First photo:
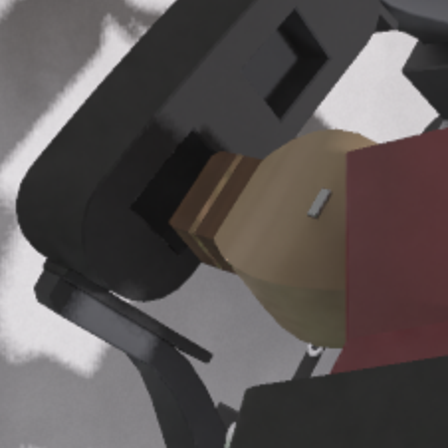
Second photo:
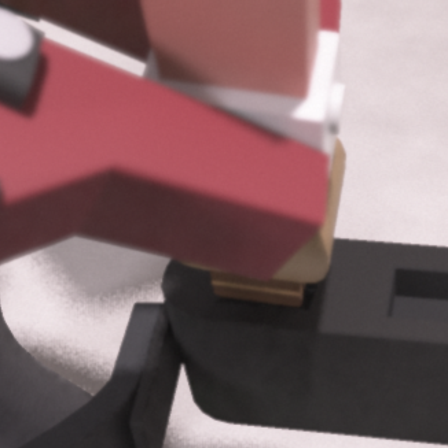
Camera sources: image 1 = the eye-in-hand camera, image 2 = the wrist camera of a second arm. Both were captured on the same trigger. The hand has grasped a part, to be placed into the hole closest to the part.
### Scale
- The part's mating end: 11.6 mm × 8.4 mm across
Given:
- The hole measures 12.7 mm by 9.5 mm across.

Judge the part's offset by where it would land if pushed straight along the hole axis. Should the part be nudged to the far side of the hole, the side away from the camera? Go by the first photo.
No
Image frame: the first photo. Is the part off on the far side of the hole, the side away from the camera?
Yes
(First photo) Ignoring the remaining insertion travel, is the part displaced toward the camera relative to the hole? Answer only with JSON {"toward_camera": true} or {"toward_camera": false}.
{"toward_camera": false}
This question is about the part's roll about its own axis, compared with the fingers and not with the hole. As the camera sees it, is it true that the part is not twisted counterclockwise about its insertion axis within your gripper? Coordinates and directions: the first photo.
Yes
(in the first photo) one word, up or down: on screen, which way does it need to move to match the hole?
up
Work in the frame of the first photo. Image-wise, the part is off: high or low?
Low
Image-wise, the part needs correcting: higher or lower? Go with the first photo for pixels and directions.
Higher
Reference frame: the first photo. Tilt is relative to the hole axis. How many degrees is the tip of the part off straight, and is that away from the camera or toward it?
16°, toward the camera
